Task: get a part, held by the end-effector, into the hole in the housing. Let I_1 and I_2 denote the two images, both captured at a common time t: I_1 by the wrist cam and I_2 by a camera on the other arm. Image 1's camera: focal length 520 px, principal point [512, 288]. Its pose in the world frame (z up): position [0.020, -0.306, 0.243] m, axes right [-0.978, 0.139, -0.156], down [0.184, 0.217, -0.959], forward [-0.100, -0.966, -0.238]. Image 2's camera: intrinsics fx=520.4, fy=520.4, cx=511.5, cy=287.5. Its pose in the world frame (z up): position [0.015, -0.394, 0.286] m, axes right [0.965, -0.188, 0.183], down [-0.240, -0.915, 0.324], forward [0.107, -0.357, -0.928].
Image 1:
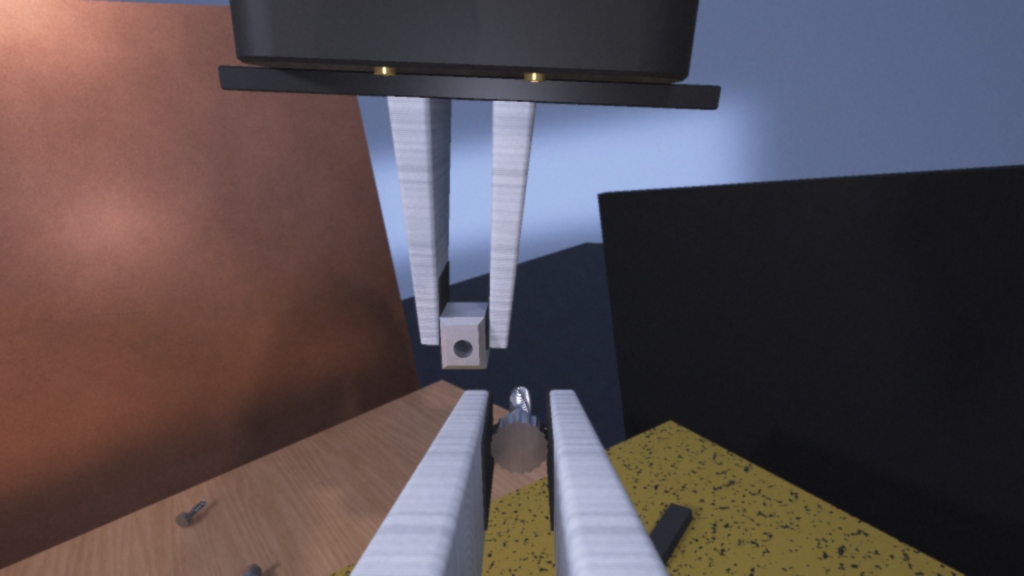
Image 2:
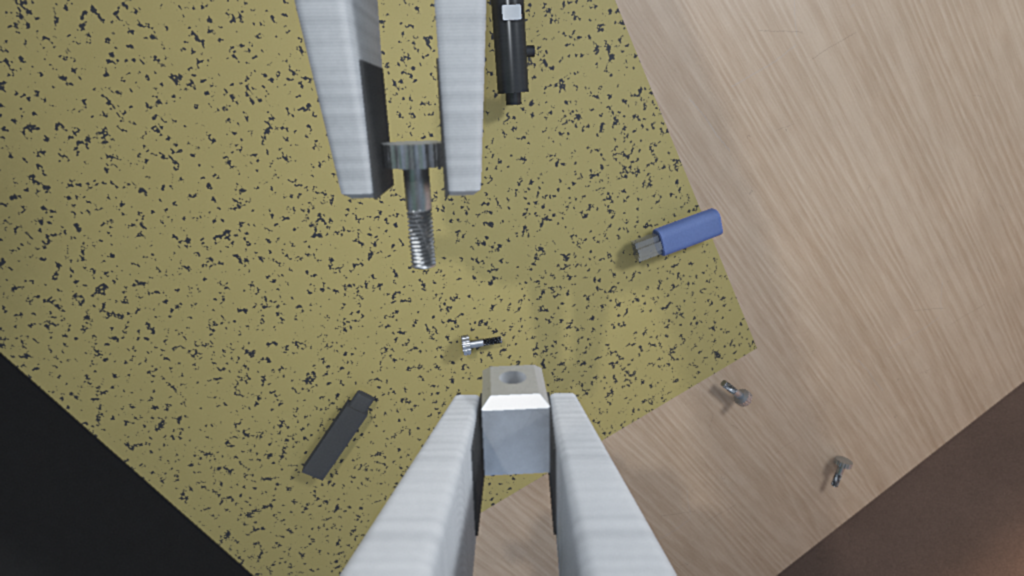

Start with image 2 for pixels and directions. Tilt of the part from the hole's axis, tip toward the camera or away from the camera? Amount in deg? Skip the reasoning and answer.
0.0 degrees

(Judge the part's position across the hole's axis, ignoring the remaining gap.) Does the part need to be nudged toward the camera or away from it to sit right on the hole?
Toward it

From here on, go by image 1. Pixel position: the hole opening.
[463, 349]

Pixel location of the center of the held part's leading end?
[520, 395]

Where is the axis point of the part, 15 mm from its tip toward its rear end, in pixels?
[519, 426]

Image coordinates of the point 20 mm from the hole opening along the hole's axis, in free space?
[453, 378]

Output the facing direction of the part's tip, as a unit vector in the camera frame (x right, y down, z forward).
[0.03, -0.25, 0.97]

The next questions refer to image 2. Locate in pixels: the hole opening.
[512, 377]

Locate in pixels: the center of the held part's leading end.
[423, 265]

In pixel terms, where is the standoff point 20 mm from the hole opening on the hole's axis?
[510, 285]

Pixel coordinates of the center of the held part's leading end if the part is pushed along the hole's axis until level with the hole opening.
[432, 373]

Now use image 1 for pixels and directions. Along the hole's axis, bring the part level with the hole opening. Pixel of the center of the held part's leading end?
[521, 358]

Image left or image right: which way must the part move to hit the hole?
Image left

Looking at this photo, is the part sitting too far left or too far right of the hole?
It's sitting too far right.
